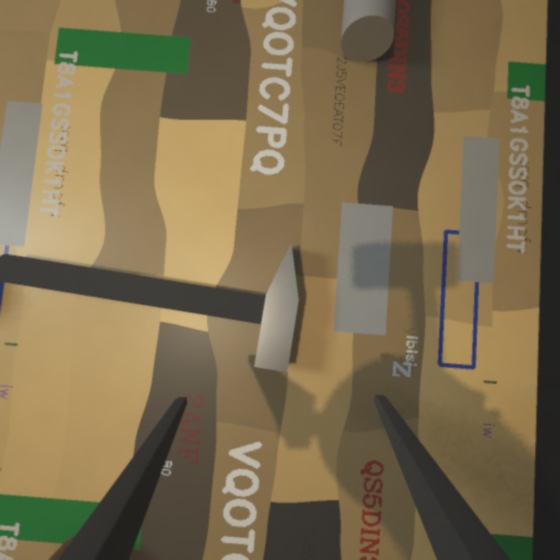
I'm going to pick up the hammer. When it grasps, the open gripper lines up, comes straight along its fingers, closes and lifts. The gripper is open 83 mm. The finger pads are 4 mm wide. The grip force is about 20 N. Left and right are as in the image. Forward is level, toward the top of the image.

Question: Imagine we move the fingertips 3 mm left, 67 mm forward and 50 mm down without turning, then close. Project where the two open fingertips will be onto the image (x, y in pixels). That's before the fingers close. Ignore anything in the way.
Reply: [210, 263] and [341, 262]

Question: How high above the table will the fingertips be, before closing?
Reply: 26 mm

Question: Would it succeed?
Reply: No
